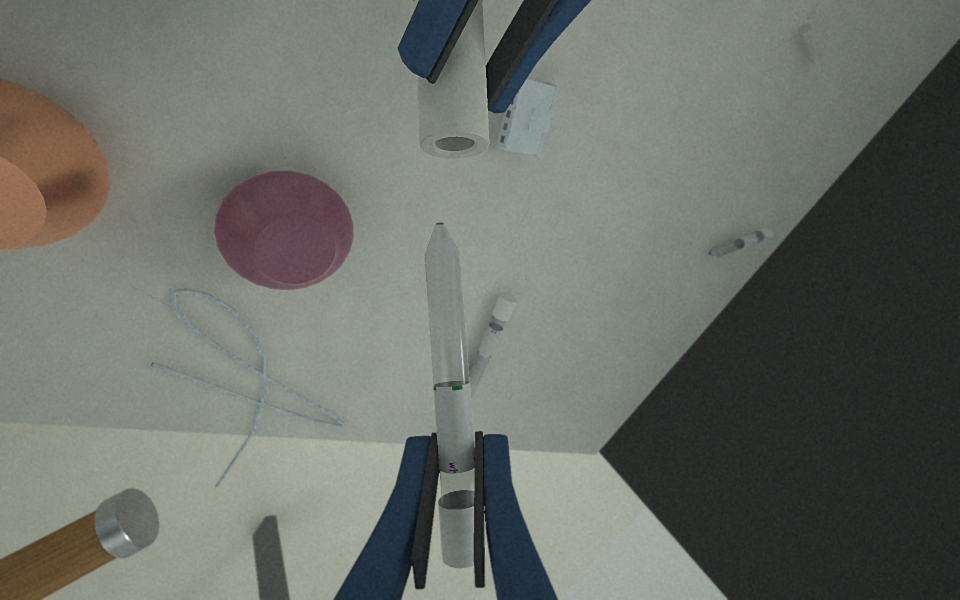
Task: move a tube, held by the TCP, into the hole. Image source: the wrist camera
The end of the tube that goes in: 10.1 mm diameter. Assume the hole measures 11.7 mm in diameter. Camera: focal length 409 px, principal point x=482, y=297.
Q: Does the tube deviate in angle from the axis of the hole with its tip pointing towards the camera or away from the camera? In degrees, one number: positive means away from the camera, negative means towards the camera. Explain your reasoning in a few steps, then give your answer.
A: Tip at x=439, y=223
50 mm back along its center line: x=452, y=400
If it were straight, that would be at x=447, y=399
The difference has a component of 1.2 px towards the camera
At about 0.79 px/mm, that's 1.2 / 0.79 = 1.5 mm
Its back end leans asin(1.5 / 50) = 2° that way, so its tip points away from the camera
=> 2
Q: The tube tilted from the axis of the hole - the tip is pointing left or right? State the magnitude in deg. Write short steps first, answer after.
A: Tip at x=439, y=223
50 mm back along its center line: x=452, y=400
If it were straight, that would be at x=447, y=399
The difference has a component of 5.0 px right
At about 3.58 px/mm, that's 5.0 / 3.58 = 1.4 mm
Its back end leans asin(1.4 / 50) = 2° that way, so its tip points left
=> left, 2°
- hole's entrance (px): x=454, y=146
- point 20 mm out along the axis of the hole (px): x=458, y=214
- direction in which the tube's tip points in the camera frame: [-0.08, -1.00, 0.05]
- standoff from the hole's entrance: 23.1 mm
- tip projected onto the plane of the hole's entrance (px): x=436, y=143
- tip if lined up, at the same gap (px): x=458, y=224
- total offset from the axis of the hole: 5.8 mm
